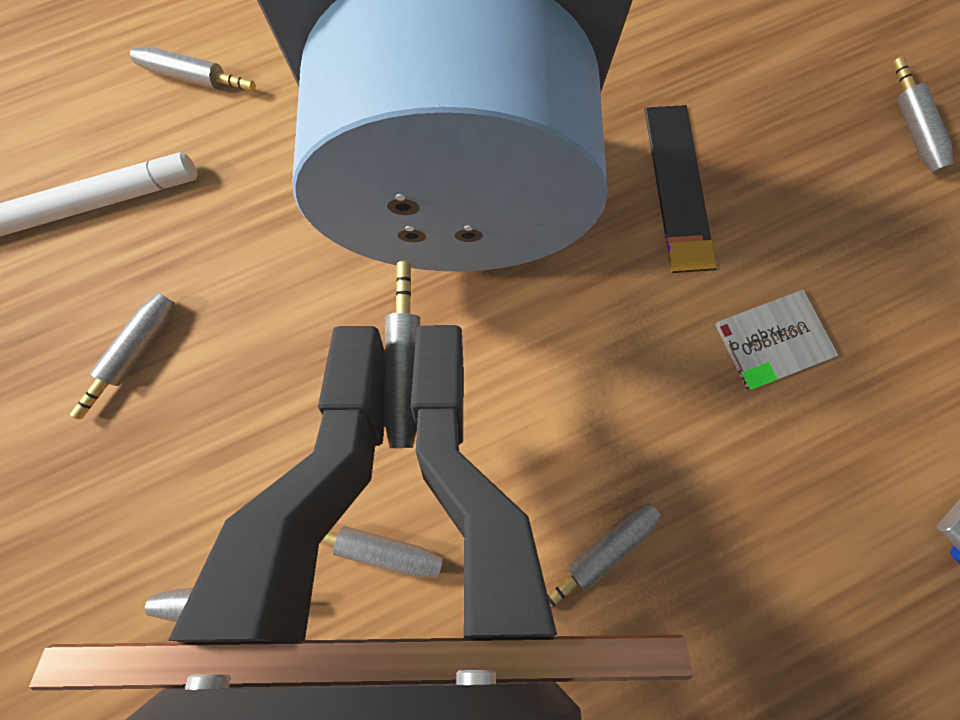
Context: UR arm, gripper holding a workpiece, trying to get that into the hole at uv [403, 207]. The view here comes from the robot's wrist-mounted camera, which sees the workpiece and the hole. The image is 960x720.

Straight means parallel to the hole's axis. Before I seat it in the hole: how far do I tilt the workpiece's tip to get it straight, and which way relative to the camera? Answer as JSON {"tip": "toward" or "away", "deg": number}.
{"tip": "away", "deg": 2}
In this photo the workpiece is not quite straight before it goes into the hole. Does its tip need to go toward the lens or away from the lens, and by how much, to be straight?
Away from the lens, 2°
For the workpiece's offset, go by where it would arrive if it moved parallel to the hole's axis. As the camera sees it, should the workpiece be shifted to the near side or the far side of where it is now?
the near side
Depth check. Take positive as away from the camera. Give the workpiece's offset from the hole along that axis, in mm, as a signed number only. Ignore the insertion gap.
+9
